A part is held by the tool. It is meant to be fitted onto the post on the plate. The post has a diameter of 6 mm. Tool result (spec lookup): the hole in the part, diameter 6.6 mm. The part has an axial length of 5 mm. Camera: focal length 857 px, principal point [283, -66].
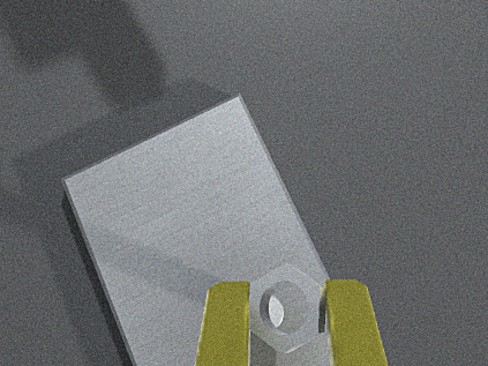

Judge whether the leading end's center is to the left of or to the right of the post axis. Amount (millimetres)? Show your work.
Leading end at [291, 308], post at [266, 312]
Gap along the axis ≈ 33.7 mm
Pushed straight on, it lands at [281, 310]
Its miss has a component of 14.4 px to the right
Scale that way ≈ 5.74 px/mm
Offset = 14.4 / 5.74 = 2.5 mm
=> right, 2.5 mm
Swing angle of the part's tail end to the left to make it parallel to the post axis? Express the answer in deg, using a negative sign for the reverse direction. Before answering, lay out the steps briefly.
Leading end at [291, 308]
10 mm back along its center line: [275, 307]
If it were straight, that would be at [295, 307]
The difference has a component of 20.8 px to the left
At about 7.81 px/mm, that's 20.8 / 7.81 = 2.7 mm
Its tail end leans asin(2.7 / 10) = 16° that way, so its leading end points to the right
=> -16
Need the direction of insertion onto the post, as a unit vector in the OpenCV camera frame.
[-0.05, 0.41, 0.91]
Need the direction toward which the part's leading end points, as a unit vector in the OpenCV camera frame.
[0.22, 0.40, 0.89]
